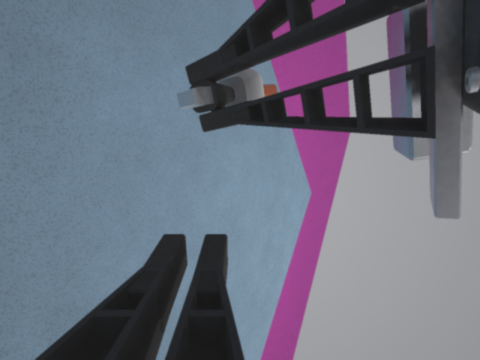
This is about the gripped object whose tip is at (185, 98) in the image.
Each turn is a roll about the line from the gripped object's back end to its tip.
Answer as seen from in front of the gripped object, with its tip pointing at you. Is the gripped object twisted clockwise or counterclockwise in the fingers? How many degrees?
4 degrees clockwise
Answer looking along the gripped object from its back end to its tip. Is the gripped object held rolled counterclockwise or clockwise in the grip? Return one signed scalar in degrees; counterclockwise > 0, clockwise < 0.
+4
